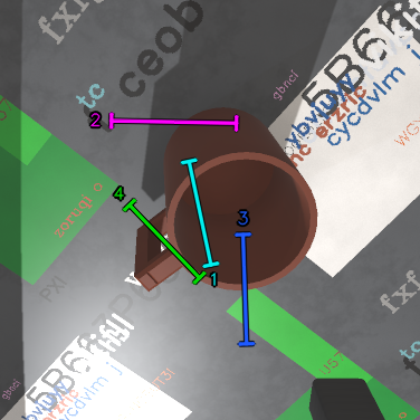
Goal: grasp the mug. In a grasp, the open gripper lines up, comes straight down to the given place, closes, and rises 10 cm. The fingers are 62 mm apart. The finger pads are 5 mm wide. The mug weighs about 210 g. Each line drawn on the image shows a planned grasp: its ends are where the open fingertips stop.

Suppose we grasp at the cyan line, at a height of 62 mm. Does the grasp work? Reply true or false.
false
